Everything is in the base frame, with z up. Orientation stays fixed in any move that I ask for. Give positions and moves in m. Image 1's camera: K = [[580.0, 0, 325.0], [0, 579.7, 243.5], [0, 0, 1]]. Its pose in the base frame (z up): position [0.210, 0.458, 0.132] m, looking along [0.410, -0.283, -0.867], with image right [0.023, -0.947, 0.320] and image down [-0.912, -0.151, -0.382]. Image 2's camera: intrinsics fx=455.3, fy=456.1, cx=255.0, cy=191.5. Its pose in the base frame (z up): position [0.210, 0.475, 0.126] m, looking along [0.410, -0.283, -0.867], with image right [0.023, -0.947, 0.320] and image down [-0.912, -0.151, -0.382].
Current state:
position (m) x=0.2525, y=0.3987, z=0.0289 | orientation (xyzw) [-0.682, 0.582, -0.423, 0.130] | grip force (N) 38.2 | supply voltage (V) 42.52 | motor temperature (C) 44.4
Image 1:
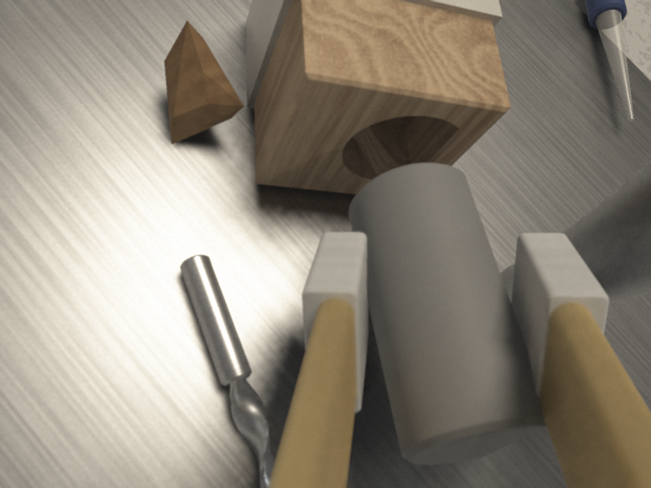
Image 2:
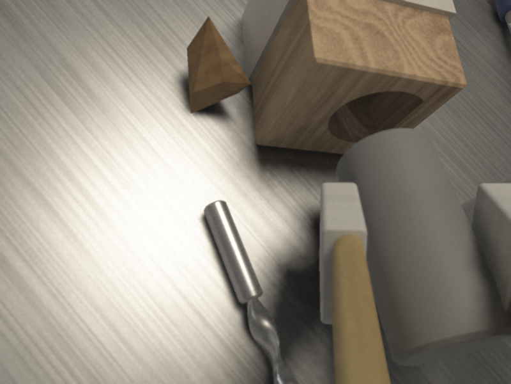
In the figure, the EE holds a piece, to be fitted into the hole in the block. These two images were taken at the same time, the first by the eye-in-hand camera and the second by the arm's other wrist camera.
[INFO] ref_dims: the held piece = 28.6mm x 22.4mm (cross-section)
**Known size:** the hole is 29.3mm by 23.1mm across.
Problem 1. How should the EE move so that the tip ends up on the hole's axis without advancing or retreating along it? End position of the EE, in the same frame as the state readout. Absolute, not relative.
x=0.2525, y=0.3987, z=0.0290
